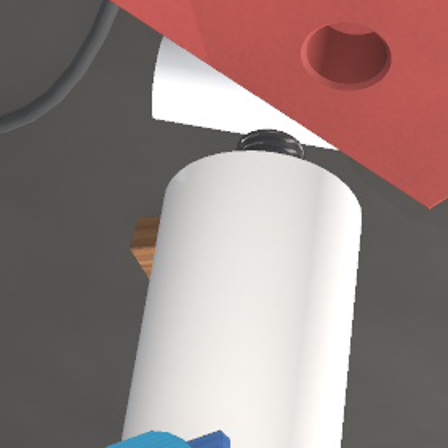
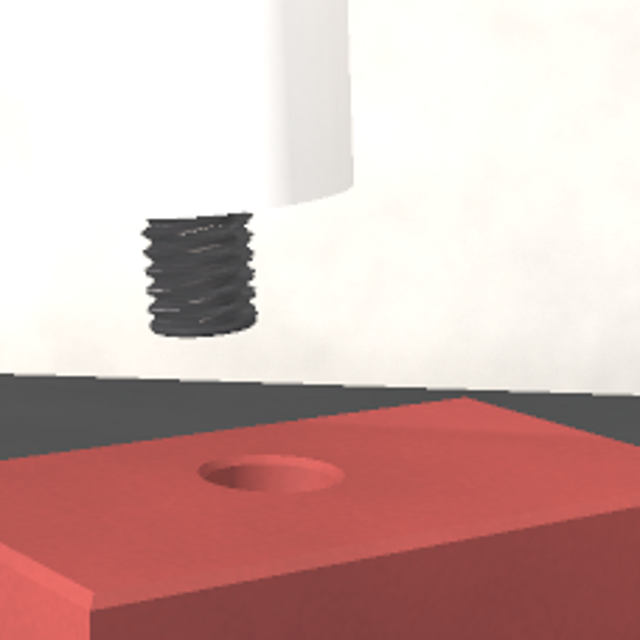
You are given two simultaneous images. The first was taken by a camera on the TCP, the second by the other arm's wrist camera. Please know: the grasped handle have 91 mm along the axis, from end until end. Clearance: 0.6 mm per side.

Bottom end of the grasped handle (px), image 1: (270, 149)
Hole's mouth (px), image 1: (345, 57)
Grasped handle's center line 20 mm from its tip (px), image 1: (254, 266)
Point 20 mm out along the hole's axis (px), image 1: (327, 162)
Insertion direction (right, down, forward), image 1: [0.20, -0.80, 0.57]
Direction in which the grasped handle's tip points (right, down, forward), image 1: [0.14, -0.85, 0.51]
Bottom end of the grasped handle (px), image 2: (203, 326)
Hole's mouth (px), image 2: (271, 472)
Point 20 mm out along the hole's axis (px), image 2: (281, 226)
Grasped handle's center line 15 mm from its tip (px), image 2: (191, 146)
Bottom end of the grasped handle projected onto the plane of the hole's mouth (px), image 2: (200, 439)
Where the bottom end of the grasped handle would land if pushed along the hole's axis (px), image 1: (281, 99)

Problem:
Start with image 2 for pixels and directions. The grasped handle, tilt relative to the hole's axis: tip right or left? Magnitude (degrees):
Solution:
5 deg right

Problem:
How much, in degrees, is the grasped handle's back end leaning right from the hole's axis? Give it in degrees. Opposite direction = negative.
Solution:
-5

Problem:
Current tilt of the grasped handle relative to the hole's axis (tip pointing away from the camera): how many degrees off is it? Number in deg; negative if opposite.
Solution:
1

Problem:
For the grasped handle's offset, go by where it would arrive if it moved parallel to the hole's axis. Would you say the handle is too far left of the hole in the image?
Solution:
Yes

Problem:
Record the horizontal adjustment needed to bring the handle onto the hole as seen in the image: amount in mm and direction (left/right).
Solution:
6 mm right

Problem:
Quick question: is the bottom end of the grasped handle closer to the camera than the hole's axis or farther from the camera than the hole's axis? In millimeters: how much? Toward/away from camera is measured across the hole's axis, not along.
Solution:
11 mm farther

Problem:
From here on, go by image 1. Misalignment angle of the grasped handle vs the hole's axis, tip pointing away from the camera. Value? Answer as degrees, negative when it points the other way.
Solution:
-4
